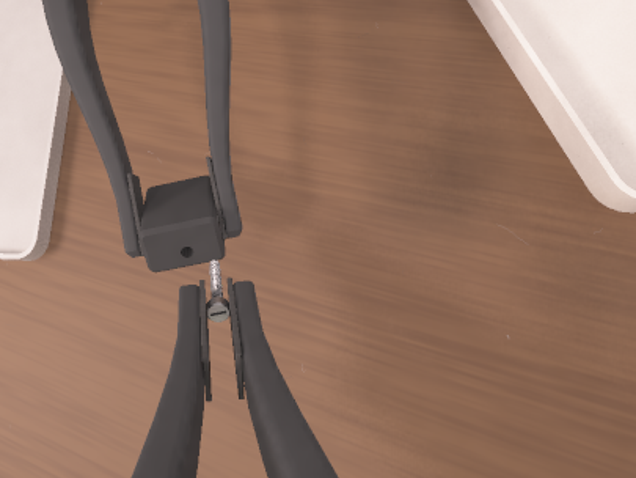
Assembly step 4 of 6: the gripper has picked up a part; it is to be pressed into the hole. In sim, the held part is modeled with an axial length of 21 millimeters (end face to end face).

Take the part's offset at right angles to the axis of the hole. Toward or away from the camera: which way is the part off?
Toward the camera
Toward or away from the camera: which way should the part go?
Away from the camera
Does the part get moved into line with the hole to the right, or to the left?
left
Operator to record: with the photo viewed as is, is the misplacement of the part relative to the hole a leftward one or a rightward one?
Rightward
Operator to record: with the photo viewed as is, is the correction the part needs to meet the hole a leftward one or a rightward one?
Leftward
